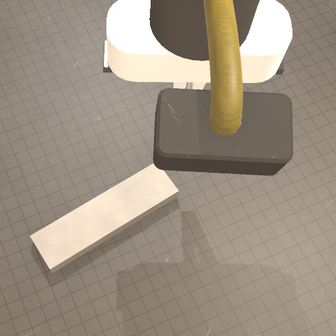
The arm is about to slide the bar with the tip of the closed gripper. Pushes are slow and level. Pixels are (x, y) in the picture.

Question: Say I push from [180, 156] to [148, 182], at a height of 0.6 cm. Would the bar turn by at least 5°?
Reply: No.
